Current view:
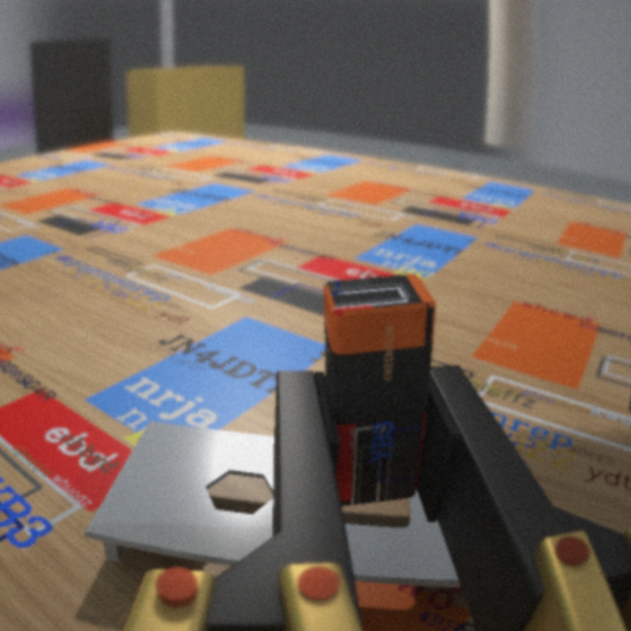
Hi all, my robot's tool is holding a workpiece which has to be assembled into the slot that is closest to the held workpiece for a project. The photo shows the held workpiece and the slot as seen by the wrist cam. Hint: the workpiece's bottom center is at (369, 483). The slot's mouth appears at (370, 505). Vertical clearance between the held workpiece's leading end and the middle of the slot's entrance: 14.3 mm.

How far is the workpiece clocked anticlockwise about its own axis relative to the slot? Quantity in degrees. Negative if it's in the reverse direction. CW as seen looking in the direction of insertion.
12
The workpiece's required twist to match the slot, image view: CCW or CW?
CW
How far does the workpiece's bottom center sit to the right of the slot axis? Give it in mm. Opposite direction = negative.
-1
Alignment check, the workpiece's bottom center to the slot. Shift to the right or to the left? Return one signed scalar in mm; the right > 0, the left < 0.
1
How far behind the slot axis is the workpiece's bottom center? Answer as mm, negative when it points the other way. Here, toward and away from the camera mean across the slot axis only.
-9
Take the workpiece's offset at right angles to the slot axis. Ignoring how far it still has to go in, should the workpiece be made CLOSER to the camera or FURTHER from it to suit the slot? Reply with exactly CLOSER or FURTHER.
FURTHER
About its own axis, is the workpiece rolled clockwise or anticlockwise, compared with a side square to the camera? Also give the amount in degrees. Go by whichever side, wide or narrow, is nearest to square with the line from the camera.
anticlockwise, 13°
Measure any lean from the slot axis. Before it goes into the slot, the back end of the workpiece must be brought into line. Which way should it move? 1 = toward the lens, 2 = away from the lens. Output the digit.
2
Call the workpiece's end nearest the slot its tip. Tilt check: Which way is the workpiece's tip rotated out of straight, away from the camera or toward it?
The tip is rotated 4° away from the camera.
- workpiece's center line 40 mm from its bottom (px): (378, 293)
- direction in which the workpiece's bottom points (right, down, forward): [0.09, 0.93, 0.37]
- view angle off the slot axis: 47°
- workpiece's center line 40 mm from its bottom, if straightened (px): (396, 288)
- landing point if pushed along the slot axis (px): (359, 534)
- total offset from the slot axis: 9 mm
